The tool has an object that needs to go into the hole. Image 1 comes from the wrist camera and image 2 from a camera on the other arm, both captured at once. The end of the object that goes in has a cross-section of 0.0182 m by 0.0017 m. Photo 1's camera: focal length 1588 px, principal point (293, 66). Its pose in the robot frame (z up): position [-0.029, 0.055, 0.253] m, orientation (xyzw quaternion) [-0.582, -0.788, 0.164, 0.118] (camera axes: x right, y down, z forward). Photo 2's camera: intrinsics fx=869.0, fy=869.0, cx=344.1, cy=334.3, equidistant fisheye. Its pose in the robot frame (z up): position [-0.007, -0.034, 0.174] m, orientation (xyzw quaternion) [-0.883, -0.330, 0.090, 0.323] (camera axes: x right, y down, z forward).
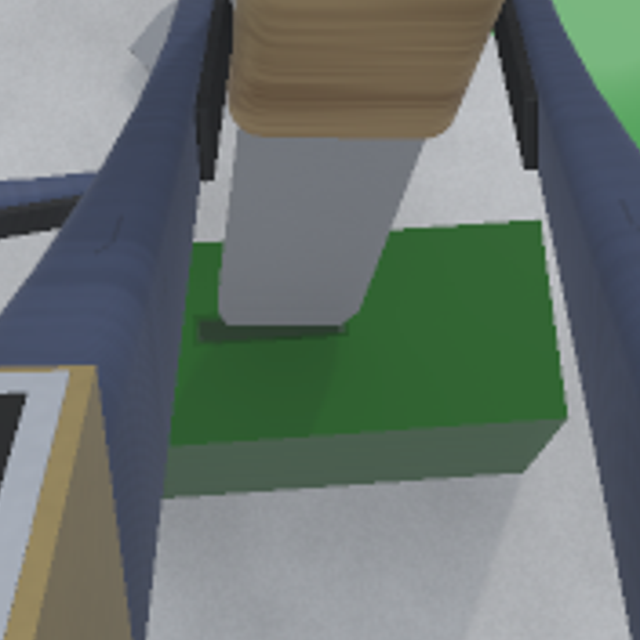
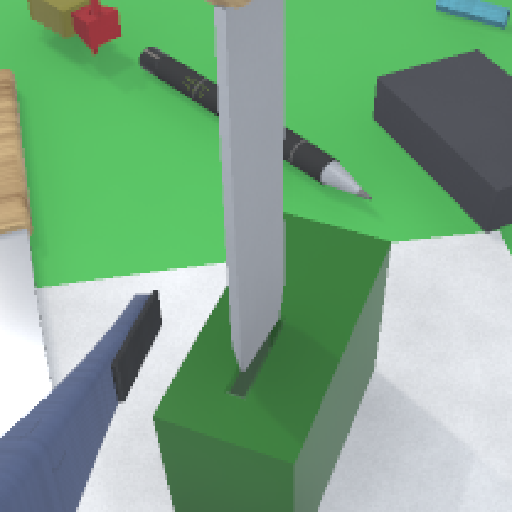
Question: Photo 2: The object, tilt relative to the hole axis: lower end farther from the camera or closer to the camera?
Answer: closer
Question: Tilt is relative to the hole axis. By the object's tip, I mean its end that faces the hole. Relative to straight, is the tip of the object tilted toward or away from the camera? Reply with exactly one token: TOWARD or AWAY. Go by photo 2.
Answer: TOWARD
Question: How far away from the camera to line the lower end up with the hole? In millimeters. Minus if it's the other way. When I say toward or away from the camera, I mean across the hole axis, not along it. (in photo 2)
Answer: -1.7
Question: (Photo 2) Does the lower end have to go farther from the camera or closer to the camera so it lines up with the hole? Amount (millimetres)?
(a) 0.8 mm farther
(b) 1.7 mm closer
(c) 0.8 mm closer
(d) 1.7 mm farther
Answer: b
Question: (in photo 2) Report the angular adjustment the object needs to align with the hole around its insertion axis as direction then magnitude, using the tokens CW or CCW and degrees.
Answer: CCW 3
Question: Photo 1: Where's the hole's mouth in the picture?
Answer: (270, 325)
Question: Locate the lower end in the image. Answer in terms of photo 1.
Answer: (283, 322)
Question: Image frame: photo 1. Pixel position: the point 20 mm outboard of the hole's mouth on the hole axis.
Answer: (267, 285)
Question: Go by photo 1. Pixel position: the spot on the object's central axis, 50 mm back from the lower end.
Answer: (318, 183)
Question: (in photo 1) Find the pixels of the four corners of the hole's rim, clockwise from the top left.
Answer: (196, 319), (341, 309), (343, 331), (198, 341)
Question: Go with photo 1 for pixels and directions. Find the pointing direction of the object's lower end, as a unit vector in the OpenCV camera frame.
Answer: [-0.08, 0.44, 0.90]
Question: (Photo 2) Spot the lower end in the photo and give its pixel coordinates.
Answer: (260, 343)
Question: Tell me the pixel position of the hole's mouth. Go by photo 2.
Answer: (256, 353)
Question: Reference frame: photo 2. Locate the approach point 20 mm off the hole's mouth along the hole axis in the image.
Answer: (254, 281)
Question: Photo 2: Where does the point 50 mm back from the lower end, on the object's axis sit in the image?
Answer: (253, 113)
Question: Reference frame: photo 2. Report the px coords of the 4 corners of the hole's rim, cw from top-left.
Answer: (268, 314), (283, 318), (244, 395), (228, 390)
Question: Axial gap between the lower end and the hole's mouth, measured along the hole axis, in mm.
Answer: 0.8 mm
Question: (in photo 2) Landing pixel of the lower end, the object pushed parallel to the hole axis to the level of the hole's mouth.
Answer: (260, 346)
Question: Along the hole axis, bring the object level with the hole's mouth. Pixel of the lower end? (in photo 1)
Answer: (283, 323)
